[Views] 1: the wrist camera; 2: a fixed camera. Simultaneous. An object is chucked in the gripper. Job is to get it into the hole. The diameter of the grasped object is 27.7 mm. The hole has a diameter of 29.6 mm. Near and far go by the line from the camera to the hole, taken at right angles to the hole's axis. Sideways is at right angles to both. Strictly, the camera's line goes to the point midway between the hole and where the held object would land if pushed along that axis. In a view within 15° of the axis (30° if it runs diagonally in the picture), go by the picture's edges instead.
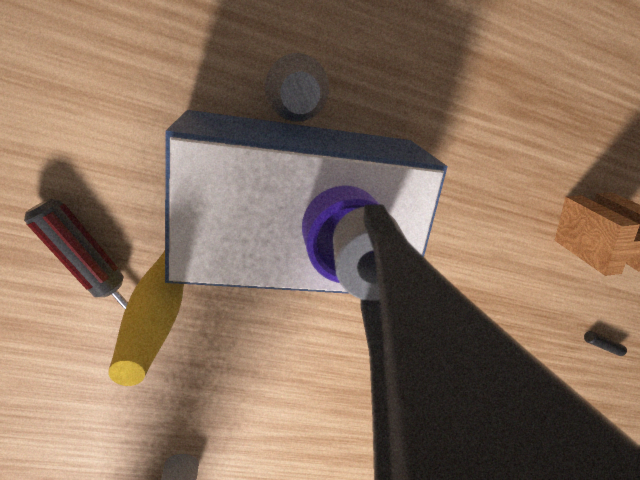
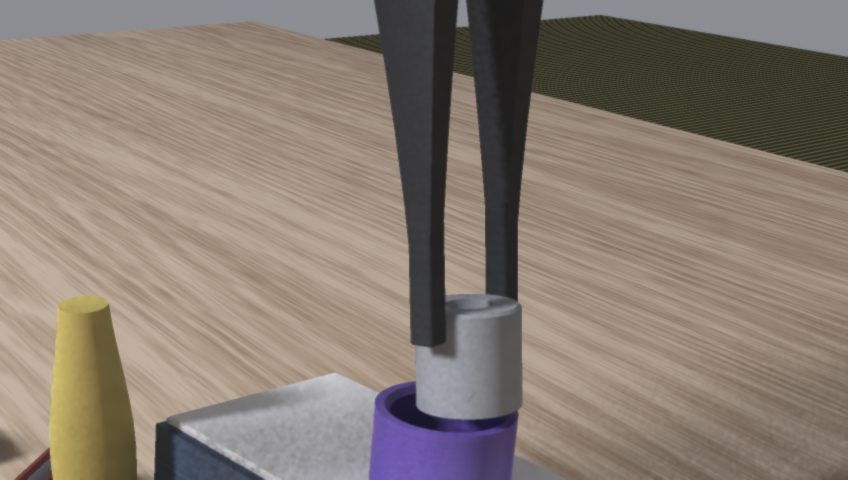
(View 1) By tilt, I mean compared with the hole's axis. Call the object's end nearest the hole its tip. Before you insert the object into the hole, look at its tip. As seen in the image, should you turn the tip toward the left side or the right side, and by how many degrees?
The left side, 6 degrees
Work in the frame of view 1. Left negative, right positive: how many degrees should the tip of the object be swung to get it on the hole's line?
-6°
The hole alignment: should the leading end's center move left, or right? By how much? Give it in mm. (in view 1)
left, 5.9 mm
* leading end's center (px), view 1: (366, 239)
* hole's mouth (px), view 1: (352, 243)
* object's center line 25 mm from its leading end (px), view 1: (375, 265)
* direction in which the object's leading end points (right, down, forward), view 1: [0.00, -0.36, 0.93]
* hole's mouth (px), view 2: (446, 407)
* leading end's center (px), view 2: (469, 403)
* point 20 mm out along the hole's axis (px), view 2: (453, 335)
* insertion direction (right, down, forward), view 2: [-0.08, 0.97, 0.25]
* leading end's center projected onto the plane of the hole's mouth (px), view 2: (468, 410)
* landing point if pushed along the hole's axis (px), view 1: (365, 237)
